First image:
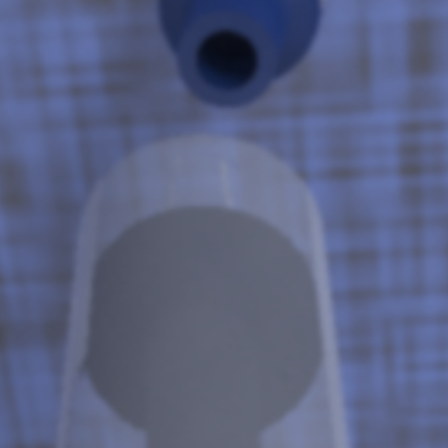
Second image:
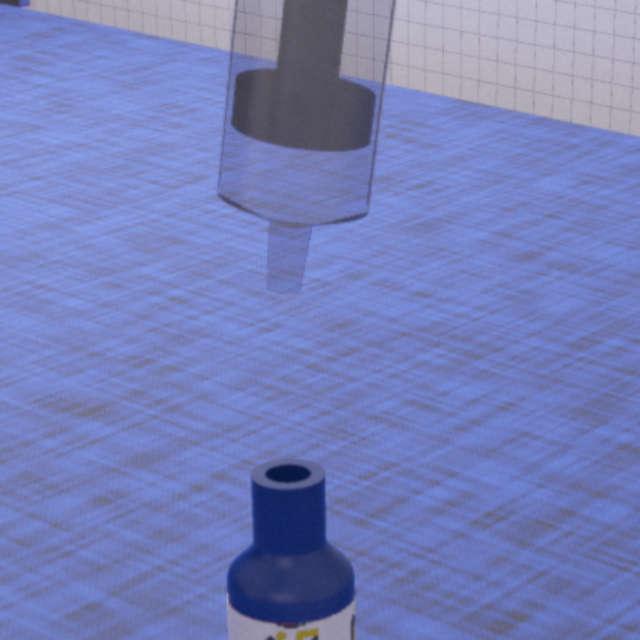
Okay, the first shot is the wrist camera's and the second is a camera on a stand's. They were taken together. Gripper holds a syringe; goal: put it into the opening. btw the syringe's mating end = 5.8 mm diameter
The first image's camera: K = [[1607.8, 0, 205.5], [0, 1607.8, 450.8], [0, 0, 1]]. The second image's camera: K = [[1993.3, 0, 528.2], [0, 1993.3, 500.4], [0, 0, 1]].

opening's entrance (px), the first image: [226, 60]
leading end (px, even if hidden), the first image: [200, 170]
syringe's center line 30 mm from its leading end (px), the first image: [202, 368]
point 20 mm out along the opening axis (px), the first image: [208, 137]
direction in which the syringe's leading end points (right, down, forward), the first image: [-0.01, -0.63, 0.78]
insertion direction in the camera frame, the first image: [0.10, -0.56, 0.82]
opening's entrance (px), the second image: [288, 473]
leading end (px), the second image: [283, 288]
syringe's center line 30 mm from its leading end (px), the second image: [308, 69]
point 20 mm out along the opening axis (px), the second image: [284, 340]
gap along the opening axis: 27 mm
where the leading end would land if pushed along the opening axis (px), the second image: [288, 473]
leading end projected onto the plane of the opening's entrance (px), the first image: [226, 60]

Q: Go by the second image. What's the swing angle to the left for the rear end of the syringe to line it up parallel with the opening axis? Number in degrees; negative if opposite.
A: 7.6

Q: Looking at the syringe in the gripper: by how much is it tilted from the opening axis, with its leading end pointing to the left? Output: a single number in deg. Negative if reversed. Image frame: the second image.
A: 7.6

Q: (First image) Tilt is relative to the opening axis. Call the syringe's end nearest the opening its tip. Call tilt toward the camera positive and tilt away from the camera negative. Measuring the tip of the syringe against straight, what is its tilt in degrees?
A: +3.4°

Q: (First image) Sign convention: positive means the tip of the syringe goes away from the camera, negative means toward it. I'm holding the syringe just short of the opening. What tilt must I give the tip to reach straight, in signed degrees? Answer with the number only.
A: 3.4
